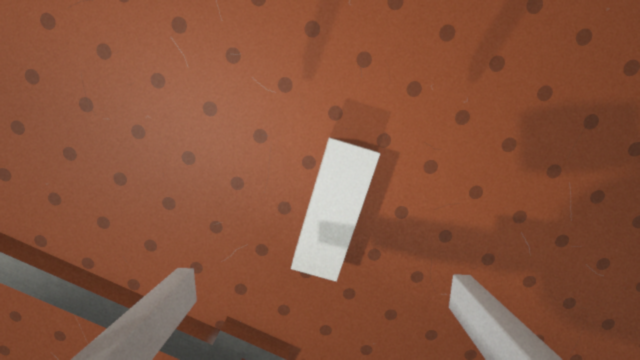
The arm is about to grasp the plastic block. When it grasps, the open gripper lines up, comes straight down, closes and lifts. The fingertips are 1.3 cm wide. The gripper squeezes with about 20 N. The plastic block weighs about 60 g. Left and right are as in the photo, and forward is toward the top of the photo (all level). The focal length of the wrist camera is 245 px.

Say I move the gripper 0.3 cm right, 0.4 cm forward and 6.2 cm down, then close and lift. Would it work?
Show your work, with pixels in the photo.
Open fingertips: (255, 213) and (403, 216)
Their height above the table: 3.1 cm
Way in: clear.
Between the pads: nothing. They close 0.4 cm short of it.
Answer: No

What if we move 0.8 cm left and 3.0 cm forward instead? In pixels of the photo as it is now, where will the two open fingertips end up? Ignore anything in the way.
(161, 199) and (435, 204)

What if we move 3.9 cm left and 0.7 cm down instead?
(101, 271) and (333, 277)
